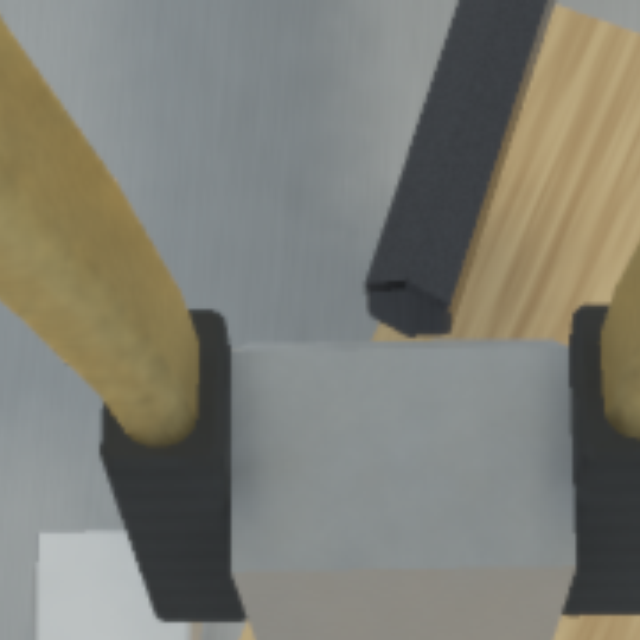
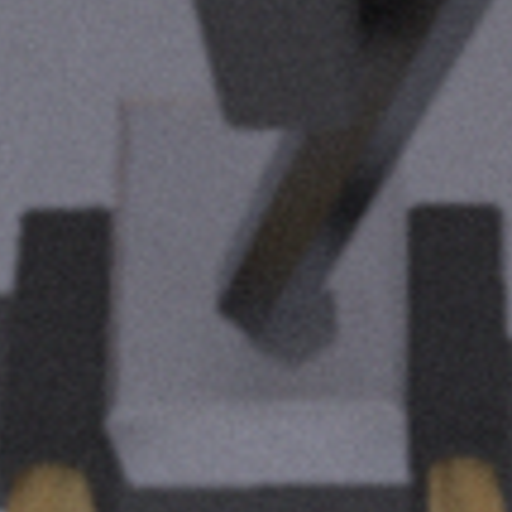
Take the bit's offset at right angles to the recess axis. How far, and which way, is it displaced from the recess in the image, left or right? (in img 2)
2.2 mm left
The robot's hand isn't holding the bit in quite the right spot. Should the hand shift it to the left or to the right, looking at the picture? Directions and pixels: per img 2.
It should shift it to the right.
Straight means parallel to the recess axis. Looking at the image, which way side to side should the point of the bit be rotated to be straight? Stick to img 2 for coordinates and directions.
Right
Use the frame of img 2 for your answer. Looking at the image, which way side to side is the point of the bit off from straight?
Left
